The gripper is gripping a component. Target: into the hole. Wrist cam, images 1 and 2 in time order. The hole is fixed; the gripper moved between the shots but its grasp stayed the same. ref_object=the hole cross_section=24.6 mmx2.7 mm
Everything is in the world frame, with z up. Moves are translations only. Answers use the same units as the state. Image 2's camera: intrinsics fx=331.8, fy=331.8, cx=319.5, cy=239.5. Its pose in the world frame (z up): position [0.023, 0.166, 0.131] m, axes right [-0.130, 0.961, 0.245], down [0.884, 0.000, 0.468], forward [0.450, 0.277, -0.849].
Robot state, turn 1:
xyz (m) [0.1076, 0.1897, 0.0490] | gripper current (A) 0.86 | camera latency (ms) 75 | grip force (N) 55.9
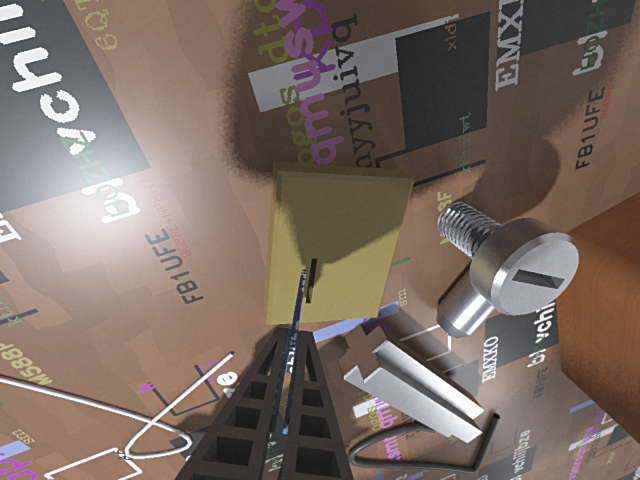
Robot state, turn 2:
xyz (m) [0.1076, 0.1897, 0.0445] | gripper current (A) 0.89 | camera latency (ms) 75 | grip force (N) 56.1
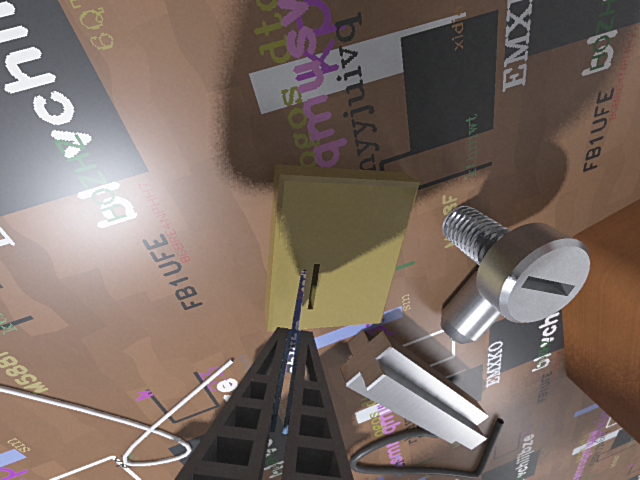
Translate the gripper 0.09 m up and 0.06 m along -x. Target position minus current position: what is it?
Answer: [-0.0600, 0.0000, 0.0900]

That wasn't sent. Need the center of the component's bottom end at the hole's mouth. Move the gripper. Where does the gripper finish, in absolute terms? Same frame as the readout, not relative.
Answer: [0.1079, 0.1962, 0.0405]
